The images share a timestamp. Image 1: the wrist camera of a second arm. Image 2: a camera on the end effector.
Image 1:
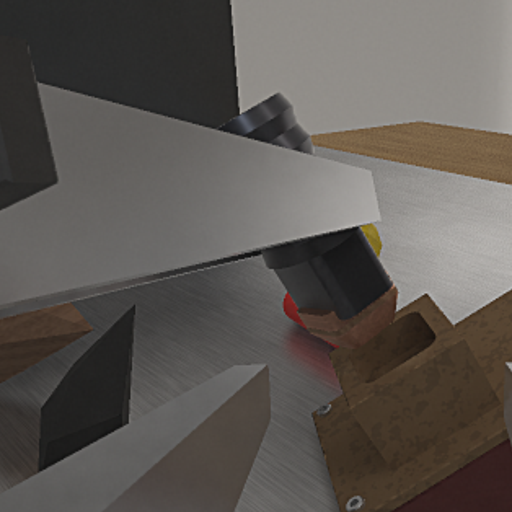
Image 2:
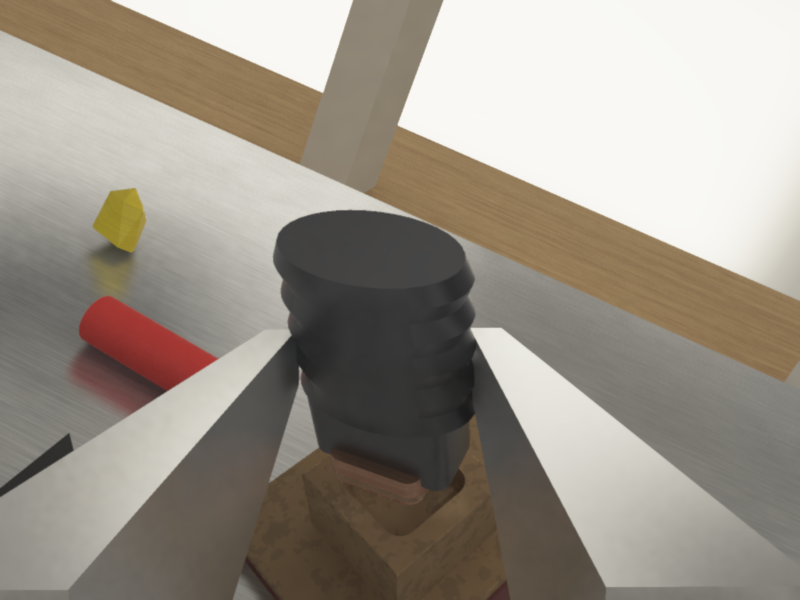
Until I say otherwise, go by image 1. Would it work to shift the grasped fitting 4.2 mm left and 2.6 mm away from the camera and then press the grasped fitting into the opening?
Not yet. That move goes the wrong way. Tilt the grasped fitting's back end 7° towards the camera, pivoting on its tip. Twist it 22° clockwise, as seen from its back end. Shift the grasped fitting 4.2 mm right and 2.6 mm away from the camera. Then slide it straight in.
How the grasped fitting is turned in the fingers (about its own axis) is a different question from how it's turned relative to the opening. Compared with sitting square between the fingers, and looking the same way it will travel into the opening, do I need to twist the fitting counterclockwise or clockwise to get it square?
counterclockwise
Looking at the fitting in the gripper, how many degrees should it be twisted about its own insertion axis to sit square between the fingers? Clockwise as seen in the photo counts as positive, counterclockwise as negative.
-26°
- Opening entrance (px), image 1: [390, 346]
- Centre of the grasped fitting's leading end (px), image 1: [365, 331]
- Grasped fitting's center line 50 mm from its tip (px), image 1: [275, 185]
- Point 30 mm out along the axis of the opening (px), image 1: [342, 268]
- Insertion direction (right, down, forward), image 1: [0.46, 0.76, 0.46]
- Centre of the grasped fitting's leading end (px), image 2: [397, 473]
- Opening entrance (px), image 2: [402, 478]
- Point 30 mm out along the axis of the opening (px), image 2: [401, 410]
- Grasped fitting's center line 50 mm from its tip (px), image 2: [378, 325]
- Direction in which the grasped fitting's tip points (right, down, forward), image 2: [0.08, 0.78, 0.63]
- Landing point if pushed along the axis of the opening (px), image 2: [397, 493]
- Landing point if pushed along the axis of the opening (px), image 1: [381, 356]
